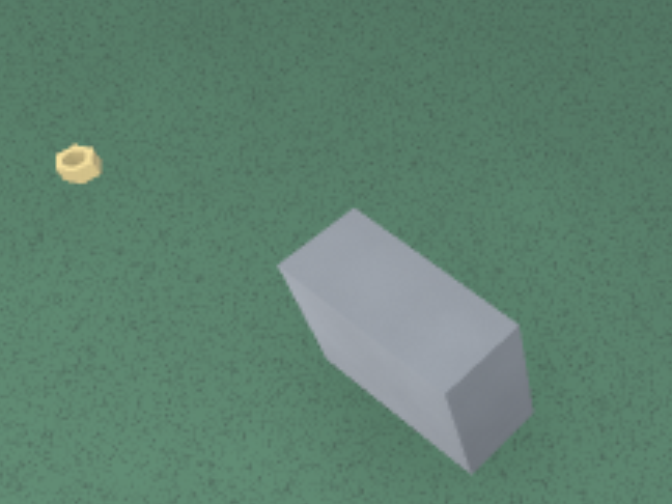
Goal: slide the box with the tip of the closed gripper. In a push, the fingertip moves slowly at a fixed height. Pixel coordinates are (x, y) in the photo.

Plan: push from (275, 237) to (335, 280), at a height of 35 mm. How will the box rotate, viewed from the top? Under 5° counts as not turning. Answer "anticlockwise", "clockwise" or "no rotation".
no rotation
